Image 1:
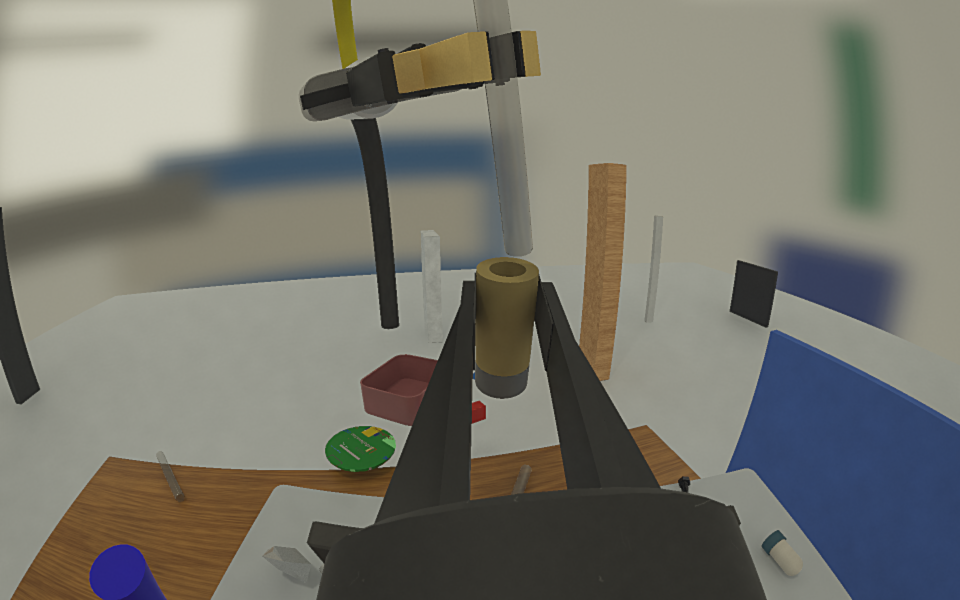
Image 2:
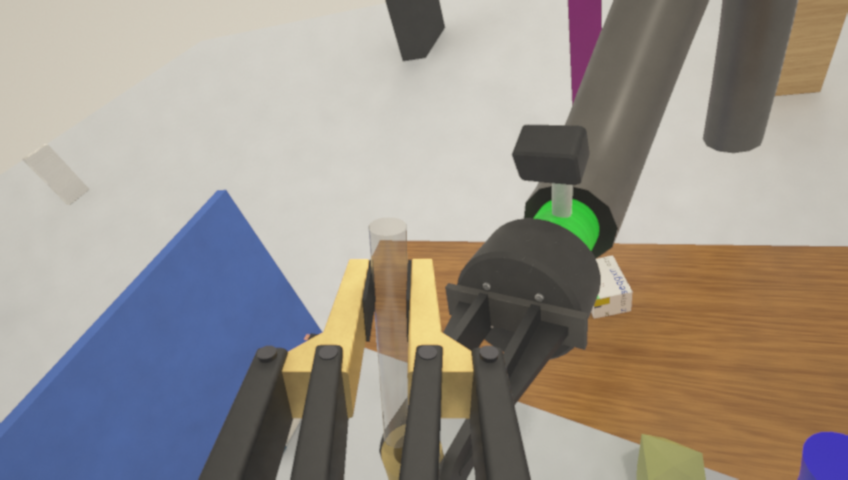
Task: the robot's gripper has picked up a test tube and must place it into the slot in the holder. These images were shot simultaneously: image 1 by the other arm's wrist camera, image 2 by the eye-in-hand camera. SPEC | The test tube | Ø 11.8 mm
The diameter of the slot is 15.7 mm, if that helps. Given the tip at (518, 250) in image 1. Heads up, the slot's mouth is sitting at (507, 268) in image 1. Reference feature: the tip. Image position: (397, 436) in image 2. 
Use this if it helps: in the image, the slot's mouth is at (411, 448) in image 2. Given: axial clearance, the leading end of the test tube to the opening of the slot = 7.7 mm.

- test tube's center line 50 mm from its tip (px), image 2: (393, 350)
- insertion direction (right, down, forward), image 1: [-0.02, 0.88, 0.48]
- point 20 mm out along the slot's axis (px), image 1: (509, 223)
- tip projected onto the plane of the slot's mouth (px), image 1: (517, 267)
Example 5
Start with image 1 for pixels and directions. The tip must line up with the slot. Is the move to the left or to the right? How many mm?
left, 4.2 mm
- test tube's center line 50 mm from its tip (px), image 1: (506, 130)
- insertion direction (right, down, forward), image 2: [0.16, 0.85, 0.50]
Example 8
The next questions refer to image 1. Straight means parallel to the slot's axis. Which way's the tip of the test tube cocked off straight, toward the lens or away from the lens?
Away
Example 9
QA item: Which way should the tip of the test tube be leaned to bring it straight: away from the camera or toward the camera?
The tip should be leaned 5° toward the camera.
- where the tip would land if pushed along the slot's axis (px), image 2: (400, 447)
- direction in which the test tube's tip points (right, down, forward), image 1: [0.13, 0.83, 0.54]
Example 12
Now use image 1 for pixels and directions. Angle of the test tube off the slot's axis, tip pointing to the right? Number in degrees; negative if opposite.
8
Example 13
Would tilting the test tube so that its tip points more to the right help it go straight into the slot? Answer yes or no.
no
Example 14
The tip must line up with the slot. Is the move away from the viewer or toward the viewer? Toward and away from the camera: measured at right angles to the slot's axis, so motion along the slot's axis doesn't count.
toward
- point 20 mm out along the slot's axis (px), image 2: (402, 418)
